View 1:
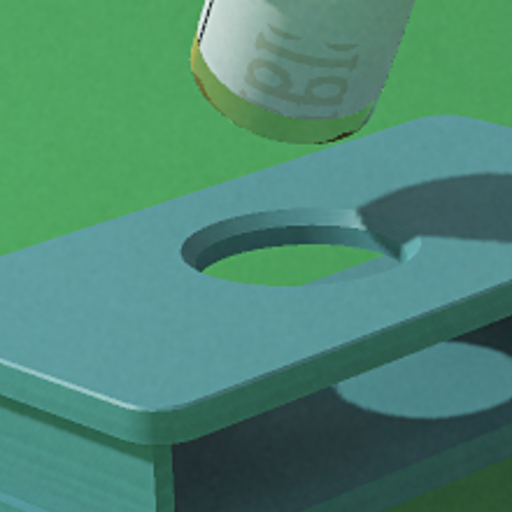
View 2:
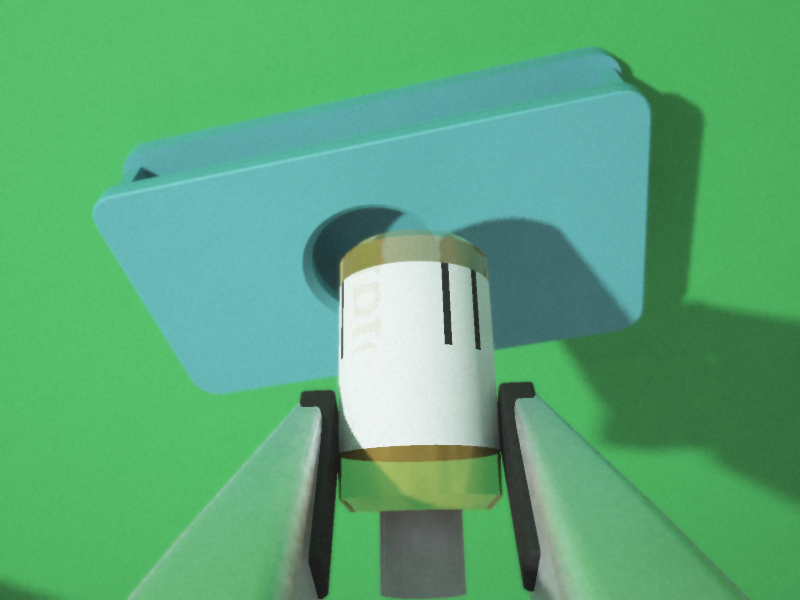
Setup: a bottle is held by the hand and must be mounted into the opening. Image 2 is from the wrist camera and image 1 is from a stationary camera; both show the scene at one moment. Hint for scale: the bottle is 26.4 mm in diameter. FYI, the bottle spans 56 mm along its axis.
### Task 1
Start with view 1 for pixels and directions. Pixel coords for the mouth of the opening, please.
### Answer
(300, 245)
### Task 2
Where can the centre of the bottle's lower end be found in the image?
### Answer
(281, 86)
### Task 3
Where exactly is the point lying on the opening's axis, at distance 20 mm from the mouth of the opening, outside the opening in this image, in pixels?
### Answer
(294, 101)
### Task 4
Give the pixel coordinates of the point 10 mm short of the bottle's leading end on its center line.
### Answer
(299, 32)
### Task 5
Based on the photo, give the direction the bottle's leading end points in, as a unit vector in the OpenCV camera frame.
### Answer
[-0.22, 0.62, 0.75]
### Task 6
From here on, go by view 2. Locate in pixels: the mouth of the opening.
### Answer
(376, 267)
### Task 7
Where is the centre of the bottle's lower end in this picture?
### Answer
(413, 256)
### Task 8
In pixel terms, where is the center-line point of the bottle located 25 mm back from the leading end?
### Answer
(417, 392)
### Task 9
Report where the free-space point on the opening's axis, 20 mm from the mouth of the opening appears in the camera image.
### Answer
(374, 329)
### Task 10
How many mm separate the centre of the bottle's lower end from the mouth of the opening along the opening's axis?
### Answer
17.2 mm
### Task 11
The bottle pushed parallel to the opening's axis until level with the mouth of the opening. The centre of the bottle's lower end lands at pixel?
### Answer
(410, 206)
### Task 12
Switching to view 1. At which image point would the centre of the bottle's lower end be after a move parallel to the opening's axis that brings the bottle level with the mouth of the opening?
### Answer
(285, 206)
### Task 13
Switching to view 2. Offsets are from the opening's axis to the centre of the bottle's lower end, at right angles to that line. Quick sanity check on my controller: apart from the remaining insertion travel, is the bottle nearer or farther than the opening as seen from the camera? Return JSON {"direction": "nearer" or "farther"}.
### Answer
{"direction": "nearer"}
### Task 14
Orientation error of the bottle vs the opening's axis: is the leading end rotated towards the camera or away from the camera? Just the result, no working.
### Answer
towards
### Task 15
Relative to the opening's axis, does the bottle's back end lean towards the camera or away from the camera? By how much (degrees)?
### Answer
30.7 degrees away
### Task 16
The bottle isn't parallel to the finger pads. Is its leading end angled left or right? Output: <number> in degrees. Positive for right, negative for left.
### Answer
+0.8
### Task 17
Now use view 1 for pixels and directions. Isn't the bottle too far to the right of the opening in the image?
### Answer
No
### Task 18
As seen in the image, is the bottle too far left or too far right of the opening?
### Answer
Too far left
